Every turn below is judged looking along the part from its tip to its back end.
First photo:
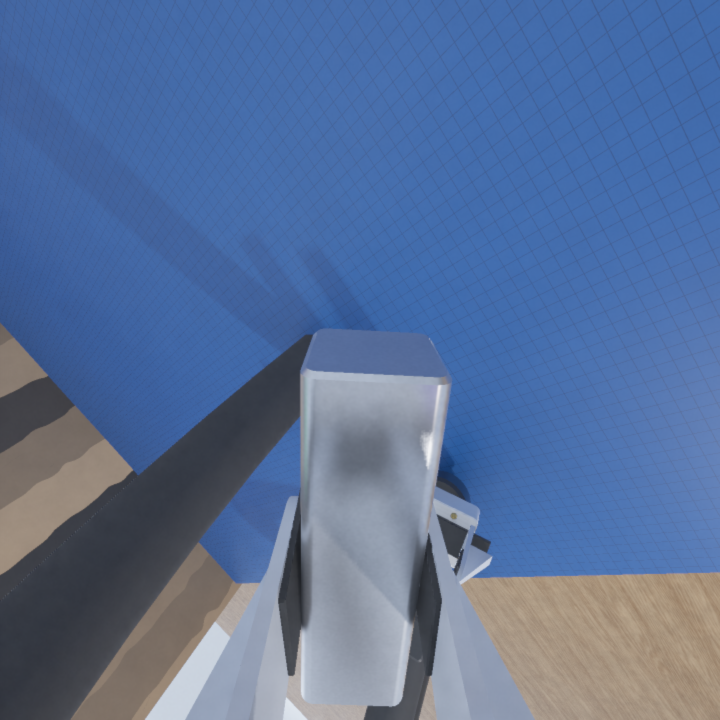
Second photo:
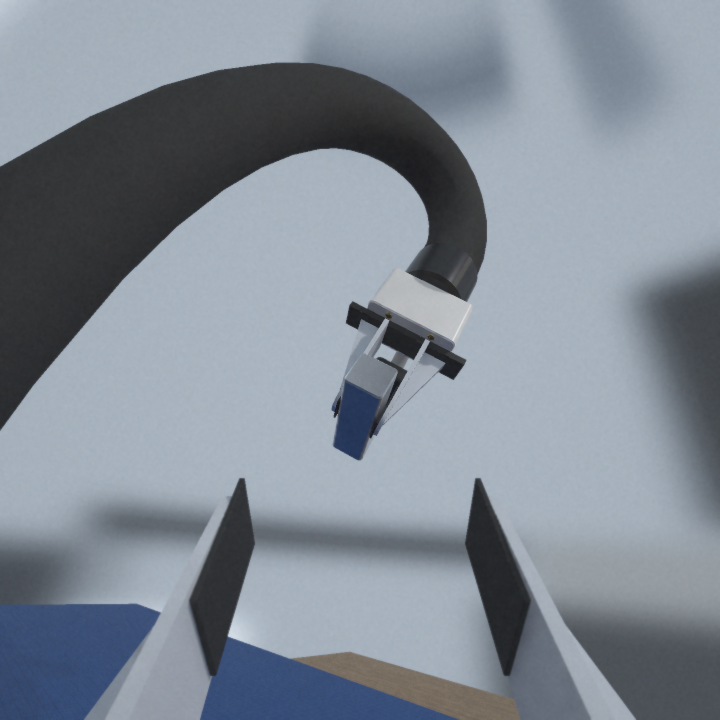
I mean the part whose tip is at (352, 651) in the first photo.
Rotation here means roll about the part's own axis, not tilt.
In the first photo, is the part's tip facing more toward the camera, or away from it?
away
